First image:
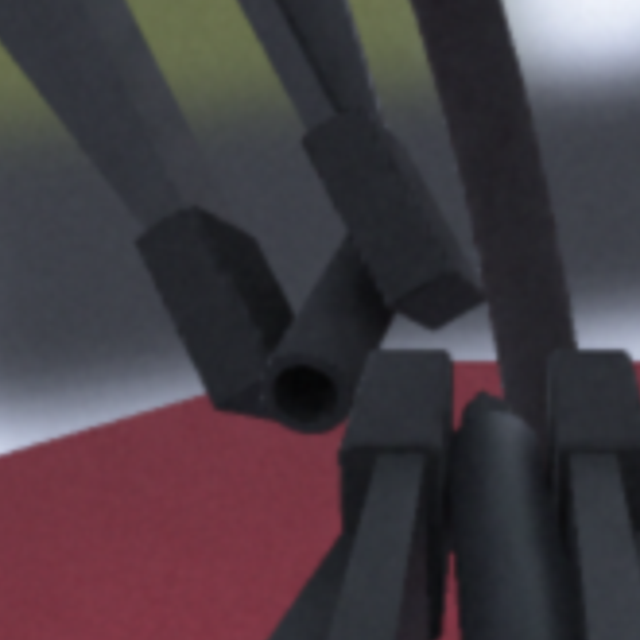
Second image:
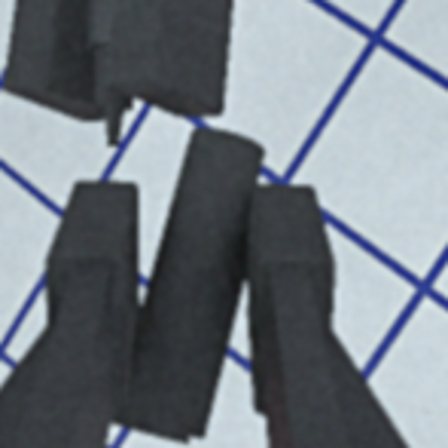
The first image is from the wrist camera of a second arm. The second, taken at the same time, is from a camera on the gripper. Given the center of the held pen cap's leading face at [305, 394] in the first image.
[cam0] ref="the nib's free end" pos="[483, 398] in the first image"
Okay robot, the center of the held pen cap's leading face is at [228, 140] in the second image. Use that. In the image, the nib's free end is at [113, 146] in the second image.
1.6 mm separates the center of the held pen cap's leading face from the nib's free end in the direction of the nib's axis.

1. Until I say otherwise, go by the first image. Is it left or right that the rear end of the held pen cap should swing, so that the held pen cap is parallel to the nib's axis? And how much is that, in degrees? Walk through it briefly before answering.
Leading end at [305, 394]
30 mm back along its center line: [359, 293]
If it were straight, that would be at [319, 319]
The difference has a component of 40.2 px right
At about 6.77 px/mm, that's 40.2 / 6.77 = 5.9 mm
Its rear end leans asin(5.9 / 30) = 11° that way, so its leading end points left
Answer: left, 11°
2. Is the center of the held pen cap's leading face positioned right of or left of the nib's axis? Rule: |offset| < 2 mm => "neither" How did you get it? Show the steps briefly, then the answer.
Leading end at [305, 394], nib at [483, 398]
Gap along the axis ≈ 1.6 mm
Pushed straight on, it lands at [304, 399]
Its miss has a component of 179.0 px left
Scale that way ≈ 7.9 px/mm
Offset = 179.0 / 7.9 = 22.7 mm
Answer: left
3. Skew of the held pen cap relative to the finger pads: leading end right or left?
left
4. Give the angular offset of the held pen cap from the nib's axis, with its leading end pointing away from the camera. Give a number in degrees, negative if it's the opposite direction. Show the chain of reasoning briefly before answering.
Leading end at [305, 394]
30 mm back along its center line: [359, 293]
If it were straight, that would be at [319, 319]
The difference has a component of 27.6 px toward the camera
At about 6.36 px/mm, that's 27.6 / 6.36 = 4.3 mm
Its rear end leans asin(4.3 / 30) = 8° that way, so its leading end points away from the camera
Answer: 8
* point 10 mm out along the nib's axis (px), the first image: [478, 370]
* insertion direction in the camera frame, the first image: [0.11, 0.29, -0.95]
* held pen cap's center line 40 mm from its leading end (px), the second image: [158, 396]
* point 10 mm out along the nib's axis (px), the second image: [110, 205]
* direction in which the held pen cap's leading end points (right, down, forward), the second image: [0.25, -0.93, 0.27]
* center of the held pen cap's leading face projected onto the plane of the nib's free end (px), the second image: [228, 130]
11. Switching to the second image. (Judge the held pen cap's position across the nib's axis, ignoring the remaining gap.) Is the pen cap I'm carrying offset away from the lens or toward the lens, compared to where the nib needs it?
It's offset toward the lens.
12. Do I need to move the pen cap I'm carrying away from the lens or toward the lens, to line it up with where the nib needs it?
I need to move it away from the lens.
